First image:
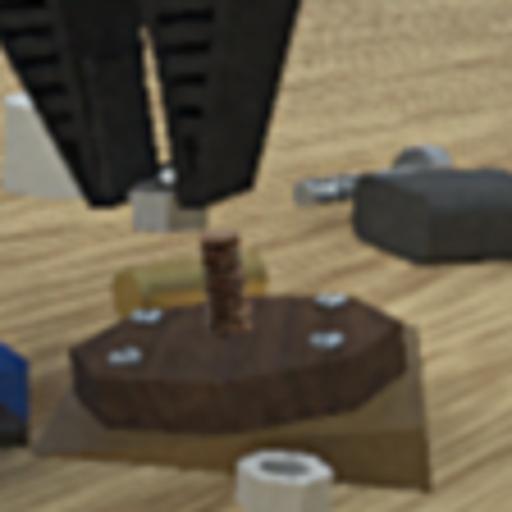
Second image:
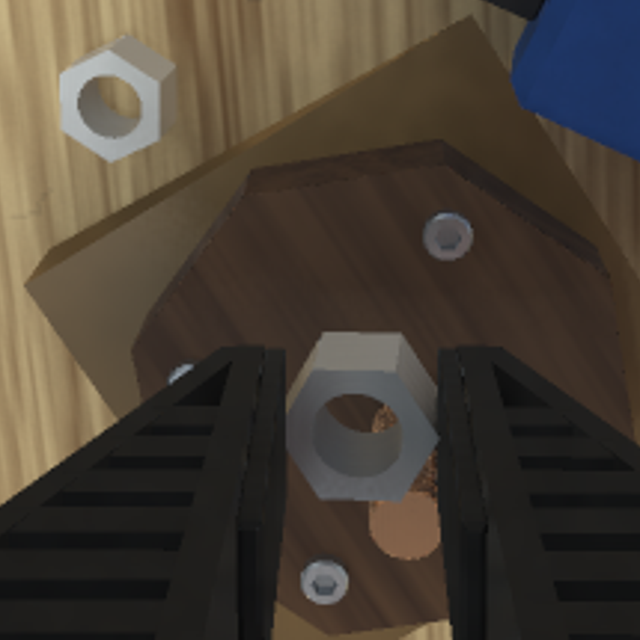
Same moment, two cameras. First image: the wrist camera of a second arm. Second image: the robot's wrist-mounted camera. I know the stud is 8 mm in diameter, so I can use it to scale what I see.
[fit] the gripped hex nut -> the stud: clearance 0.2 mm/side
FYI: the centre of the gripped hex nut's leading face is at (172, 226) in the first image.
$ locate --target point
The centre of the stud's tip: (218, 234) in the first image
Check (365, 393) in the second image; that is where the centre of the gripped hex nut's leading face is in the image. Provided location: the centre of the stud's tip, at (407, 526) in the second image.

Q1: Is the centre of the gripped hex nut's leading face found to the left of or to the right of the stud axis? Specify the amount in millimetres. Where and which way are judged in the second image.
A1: 4.1 mm left
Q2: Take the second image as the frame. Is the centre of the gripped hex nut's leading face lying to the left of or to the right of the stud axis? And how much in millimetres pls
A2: 4.1 mm left
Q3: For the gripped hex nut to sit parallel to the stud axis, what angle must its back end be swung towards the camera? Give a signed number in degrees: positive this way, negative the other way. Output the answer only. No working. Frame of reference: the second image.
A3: 2
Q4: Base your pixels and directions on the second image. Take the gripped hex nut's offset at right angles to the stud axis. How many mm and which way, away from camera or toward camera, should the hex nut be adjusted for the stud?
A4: 17.7 mm away from the camera.
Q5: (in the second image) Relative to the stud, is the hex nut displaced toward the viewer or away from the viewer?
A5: Toward the viewer
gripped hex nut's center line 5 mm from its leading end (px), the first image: (171, 197)
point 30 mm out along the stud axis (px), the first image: (199, 70)
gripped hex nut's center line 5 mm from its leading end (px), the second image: (359, 424)
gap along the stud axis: 5.7 mm
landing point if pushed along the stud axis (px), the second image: (366, 363)
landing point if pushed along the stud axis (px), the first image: (176, 258)
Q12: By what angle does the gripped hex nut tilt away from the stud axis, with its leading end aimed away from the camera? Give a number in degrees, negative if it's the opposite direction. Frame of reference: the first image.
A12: 1
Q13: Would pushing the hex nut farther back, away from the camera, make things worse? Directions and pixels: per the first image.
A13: No
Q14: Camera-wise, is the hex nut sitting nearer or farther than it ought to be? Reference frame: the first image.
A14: nearer
